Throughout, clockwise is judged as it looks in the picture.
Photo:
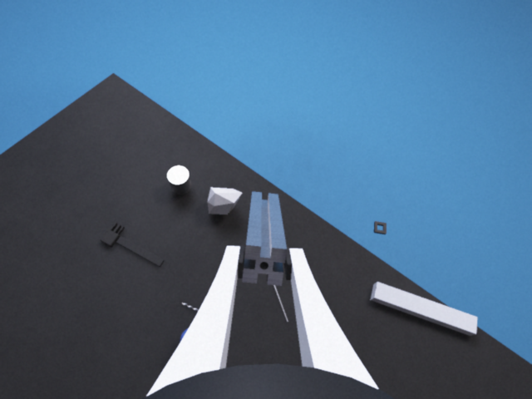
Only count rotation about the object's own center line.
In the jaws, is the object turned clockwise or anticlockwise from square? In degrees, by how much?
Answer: Clockwise, 4°
